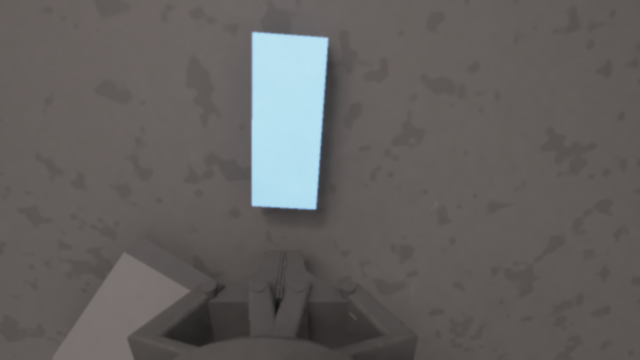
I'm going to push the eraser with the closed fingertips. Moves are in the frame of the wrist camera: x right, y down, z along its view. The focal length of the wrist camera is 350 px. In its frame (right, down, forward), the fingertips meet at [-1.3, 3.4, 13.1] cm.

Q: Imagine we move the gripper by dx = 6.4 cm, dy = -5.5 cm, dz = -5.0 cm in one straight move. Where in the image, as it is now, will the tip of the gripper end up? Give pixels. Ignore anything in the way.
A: [539, 89]

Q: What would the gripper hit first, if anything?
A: Nothing
